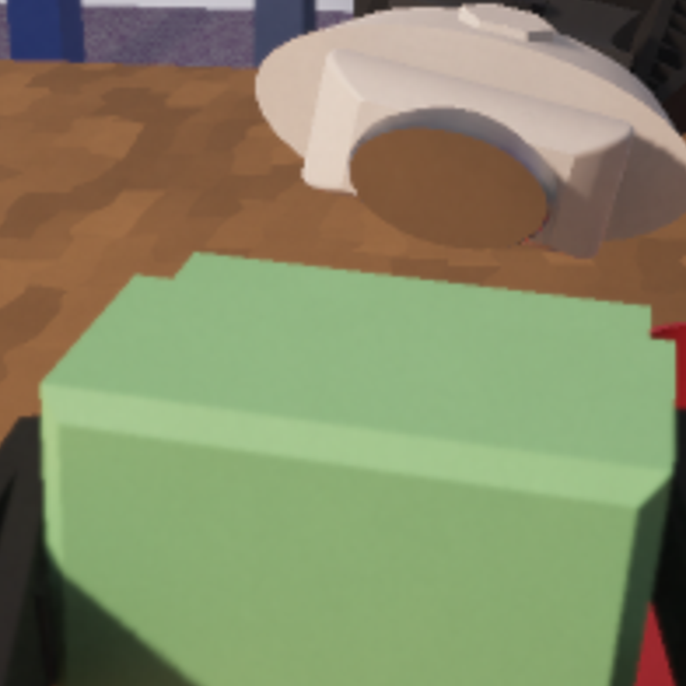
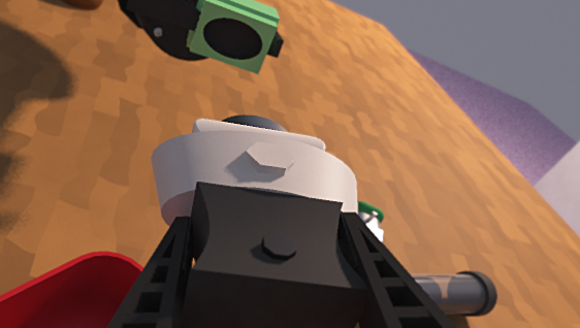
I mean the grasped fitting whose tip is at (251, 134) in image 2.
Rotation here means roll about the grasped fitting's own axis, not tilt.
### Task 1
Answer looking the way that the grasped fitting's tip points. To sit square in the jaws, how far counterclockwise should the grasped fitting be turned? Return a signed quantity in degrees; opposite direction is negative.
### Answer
+13
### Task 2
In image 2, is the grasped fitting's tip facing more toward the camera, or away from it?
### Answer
away
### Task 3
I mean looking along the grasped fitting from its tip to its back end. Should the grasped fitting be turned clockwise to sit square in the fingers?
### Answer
yes
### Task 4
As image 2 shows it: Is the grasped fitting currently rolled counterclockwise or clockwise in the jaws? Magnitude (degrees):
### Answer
clockwise, 13 deg
